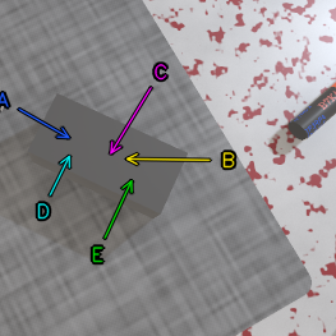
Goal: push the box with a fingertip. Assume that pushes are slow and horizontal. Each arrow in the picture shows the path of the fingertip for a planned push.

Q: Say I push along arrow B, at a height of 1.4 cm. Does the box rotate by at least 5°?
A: No
